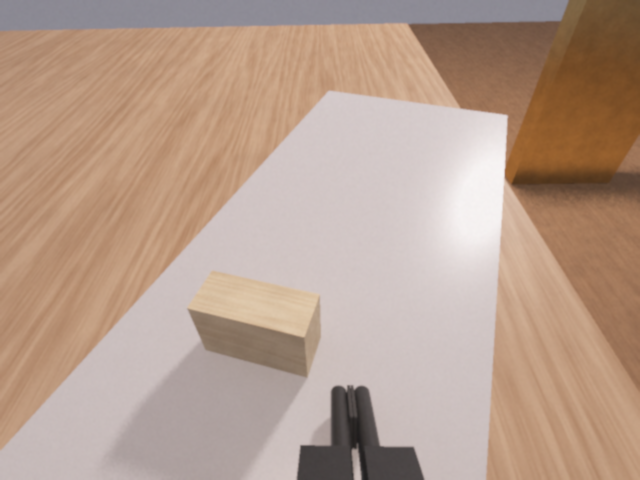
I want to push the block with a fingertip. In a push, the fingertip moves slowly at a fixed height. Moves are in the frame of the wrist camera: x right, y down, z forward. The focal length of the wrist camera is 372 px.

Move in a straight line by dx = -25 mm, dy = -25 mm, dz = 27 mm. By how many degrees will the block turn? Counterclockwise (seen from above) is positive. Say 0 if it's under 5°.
19

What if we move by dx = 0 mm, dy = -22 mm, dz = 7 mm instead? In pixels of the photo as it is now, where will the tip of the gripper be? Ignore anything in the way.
(348, 347)
